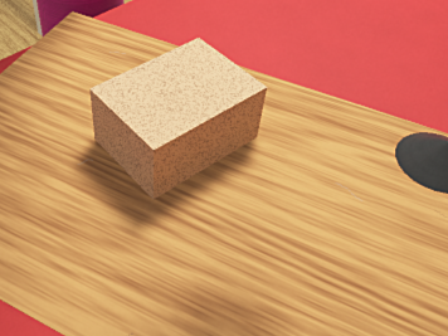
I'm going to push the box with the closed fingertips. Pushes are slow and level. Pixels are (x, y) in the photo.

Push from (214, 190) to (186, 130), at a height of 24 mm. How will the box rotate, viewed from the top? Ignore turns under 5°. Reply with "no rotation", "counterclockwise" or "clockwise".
no rotation

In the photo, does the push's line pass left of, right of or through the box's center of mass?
Through it
